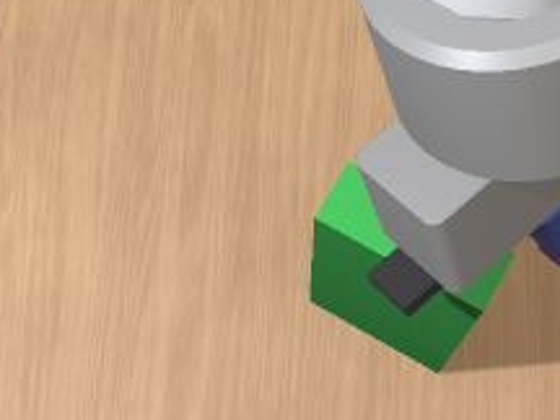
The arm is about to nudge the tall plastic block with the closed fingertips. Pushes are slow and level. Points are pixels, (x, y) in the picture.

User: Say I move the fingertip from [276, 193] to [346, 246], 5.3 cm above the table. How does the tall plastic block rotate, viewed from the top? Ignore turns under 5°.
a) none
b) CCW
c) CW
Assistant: a
